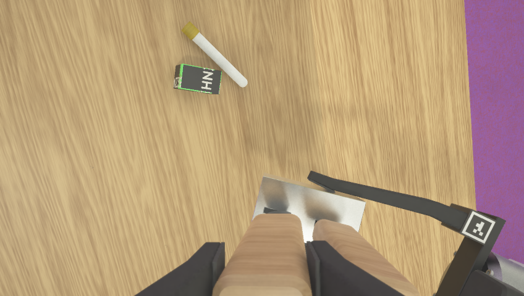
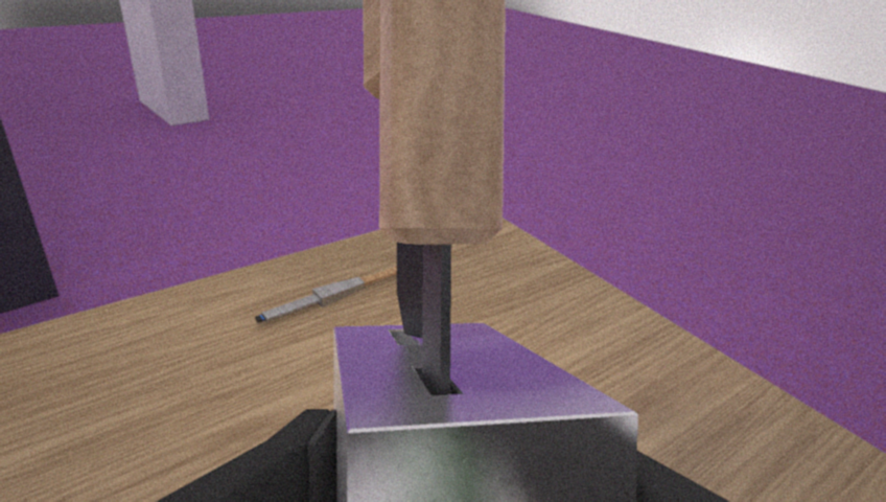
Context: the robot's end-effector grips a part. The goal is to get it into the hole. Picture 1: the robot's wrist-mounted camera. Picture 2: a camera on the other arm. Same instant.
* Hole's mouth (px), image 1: (276, 213)
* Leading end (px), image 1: (280, 211)
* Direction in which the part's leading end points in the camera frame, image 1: [0.08, 0.02, 1.00]
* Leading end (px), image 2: (413, 336)
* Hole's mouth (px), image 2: (403, 336)
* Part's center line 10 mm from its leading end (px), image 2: (413, 284)
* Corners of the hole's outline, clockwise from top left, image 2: (389, 329), (406, 329), (419, 344), (399, 344)
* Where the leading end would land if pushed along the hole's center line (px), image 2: (413, 337)
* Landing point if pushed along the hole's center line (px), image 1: (280, 211)
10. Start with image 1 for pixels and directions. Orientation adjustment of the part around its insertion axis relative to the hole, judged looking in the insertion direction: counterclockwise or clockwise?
clockwise
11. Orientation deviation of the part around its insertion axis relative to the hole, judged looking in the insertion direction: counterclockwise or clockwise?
counterclockwise
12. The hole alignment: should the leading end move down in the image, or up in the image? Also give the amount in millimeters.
1.2 mm down
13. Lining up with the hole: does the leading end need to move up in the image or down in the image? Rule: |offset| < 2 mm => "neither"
neither
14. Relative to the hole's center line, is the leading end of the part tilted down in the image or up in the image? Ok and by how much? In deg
1° down
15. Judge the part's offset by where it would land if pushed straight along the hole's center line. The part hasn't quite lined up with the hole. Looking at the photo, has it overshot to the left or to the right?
It has overshot to the right.
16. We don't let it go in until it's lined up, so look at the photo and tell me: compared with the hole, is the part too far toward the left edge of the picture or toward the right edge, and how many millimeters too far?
Toward the right edge, 2.2 mm
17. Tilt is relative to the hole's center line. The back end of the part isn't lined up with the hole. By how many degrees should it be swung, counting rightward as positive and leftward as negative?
+3°
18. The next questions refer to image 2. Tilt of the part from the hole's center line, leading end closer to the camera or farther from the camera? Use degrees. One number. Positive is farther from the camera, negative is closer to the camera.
-3
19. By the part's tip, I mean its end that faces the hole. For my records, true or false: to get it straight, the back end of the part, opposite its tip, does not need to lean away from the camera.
True
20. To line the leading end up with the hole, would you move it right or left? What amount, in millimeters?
2.0 mm left
